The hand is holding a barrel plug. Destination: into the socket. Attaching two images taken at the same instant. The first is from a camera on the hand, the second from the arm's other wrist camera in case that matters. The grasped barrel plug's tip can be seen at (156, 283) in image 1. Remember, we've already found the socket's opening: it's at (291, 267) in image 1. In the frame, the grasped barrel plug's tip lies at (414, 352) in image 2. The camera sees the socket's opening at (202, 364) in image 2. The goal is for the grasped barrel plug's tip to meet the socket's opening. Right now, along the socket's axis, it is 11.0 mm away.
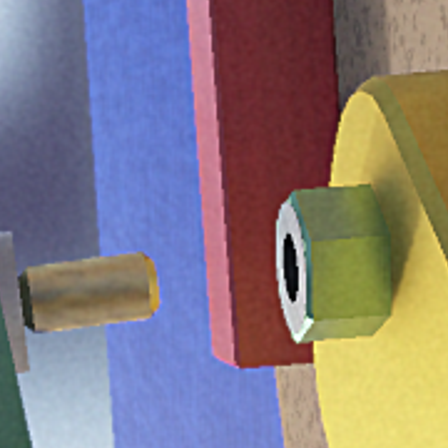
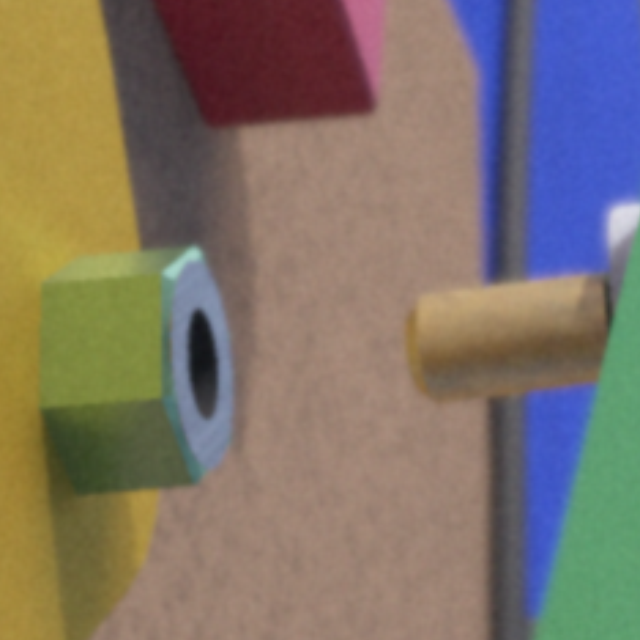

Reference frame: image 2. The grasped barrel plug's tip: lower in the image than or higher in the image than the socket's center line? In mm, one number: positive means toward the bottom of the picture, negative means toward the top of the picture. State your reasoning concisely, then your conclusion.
Tip at (414, 352), socket at (202, 364)
Gap along the axis ≈ 11.0 mm
Pushed straight in, it lands at (199, 369)
Its miss has a component of 5.5 px toward the bottom of the picture
Scale that way ≈ 19.88 px/mm
Offset = 5.5 / 19.88 = 0.3 mm
So: 0.3
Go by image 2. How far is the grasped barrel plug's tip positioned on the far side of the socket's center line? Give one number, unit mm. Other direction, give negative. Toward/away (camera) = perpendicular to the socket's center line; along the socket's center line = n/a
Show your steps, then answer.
Image 2: tip at (414, 352), socket at (202, 364)
Image 1: tip at (156, 283), socket at (291, 267)
Let g be the gap along the axis, d the offset away from image 2's camera, and s the offset downward in image 2
s ≈ 0.3 mm
In image 2 it looks 10.4 mm out along the axis: 0.96 g + 0.27 d = 10.4
In image 1 it looks 0.3 mm across the axis (down is positive): -0.83 d - 0.56 s = 0.3
Solving: g = 11.0 mm, d = -0.6 mm
So: -0.6
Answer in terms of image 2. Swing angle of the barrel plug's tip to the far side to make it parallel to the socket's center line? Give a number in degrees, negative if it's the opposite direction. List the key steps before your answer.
Tip at (414, 352)
10 mm back along its center line: (610, 326)
If it were straight, that would be at (612, 335)
The difference has a component of 0.6 px to the near side
At about 2.16 px/mm, that's 0.6 / 2.16 = 0.3 mm
Its tail end leans asin(0.3 / 10) = 2° that way, so its tip points to the far side
So: -2
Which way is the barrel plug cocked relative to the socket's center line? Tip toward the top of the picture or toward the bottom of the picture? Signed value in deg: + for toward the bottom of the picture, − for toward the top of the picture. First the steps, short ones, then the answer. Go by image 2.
Tip at (414, 352)
10 mm back along its center line: (610, 326)
If it were straight, that would be at (612, 335)
The difference has a component of 9.7 px toward the top of the picture
At about 20.16 px/mm, that's 9.7 / 20.16 = 0.5 mm
Its tail end leans asin(0.5 / 10) = 3° that way, so its tip points toward the bottom of the picture
So: 3
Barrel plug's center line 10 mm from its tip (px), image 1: (33, 300)
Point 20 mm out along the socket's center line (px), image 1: (43, 288)
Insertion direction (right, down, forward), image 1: [1.00, -0.08, -0.06]
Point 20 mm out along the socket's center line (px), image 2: (594, 331)
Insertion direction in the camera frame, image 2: [-1.00, 0.08, 0.06]
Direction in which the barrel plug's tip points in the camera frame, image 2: [-0.99, 0.13, 0.09]
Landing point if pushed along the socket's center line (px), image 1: (292, 272)
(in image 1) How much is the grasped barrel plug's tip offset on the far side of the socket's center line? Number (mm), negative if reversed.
-0.6
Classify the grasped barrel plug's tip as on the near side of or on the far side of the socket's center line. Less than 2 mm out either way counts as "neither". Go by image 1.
neither
